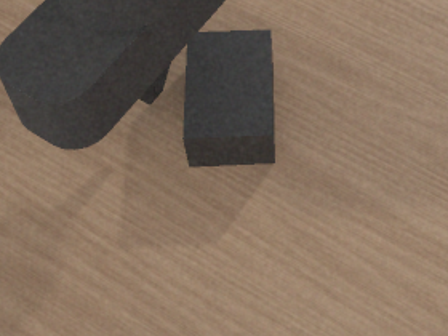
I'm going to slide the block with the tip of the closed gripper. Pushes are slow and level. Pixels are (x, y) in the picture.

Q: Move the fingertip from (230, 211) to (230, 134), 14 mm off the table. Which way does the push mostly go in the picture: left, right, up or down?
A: up

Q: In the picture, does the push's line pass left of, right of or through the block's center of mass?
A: Through it

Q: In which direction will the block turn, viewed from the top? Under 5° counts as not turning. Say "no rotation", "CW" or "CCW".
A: no rotation
